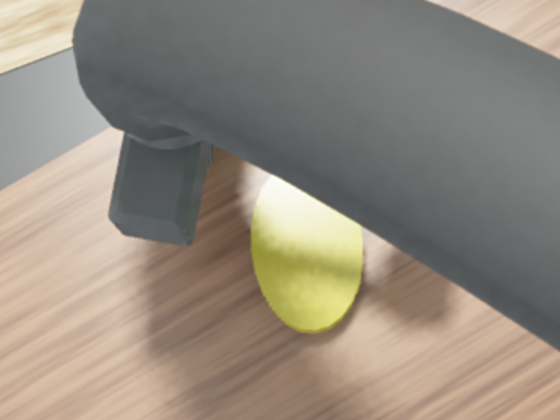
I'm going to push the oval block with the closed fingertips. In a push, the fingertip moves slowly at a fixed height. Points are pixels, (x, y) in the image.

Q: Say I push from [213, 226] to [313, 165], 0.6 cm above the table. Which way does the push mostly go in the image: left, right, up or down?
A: right

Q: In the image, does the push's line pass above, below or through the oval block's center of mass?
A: Above it

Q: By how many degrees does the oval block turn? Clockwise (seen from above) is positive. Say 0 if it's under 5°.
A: 33
